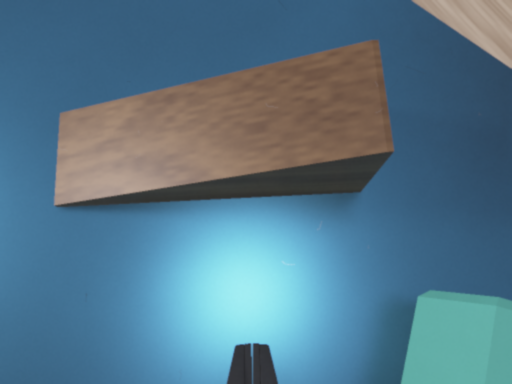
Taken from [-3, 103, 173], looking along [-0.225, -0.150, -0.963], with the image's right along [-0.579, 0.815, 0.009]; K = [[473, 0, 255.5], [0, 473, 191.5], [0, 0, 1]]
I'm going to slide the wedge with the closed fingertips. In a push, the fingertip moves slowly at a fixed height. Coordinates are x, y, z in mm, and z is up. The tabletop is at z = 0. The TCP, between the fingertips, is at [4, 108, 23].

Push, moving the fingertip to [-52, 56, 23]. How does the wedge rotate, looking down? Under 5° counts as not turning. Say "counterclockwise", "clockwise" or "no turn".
clockwise

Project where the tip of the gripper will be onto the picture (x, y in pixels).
[222, 120]

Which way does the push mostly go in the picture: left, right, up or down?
up

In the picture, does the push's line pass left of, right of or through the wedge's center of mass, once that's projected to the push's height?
Left of it
